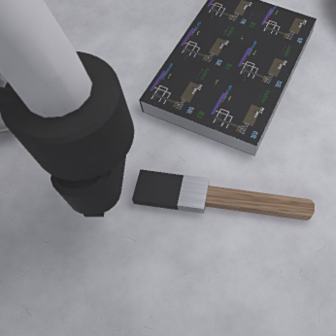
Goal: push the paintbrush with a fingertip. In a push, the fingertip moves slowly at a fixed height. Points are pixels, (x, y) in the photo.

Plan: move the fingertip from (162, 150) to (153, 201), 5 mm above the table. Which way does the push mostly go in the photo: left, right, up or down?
down

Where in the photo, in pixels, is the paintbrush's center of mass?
(212, 196)

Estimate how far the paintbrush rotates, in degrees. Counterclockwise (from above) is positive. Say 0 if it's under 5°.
19
